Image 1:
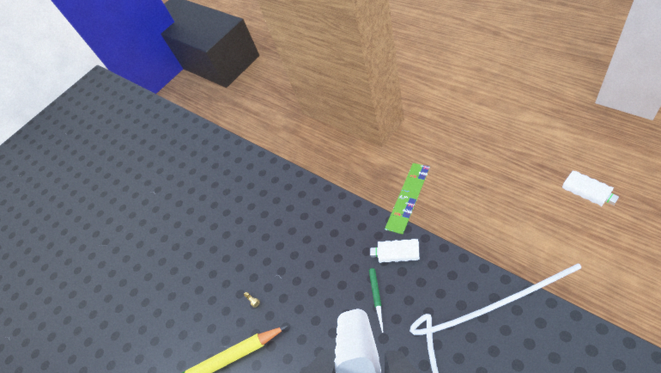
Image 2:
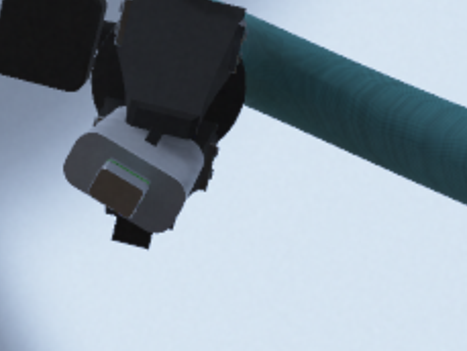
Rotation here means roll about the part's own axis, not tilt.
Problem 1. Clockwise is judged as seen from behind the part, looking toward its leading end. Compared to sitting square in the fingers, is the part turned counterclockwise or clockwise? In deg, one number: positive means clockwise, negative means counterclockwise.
-16
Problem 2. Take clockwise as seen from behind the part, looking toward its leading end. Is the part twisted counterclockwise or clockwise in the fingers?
Counterclockwise
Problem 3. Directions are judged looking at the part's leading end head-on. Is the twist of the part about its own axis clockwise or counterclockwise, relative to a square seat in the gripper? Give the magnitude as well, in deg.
Clockwise, 16 degrees
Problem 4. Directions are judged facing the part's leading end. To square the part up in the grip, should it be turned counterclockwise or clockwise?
Counterclockwise
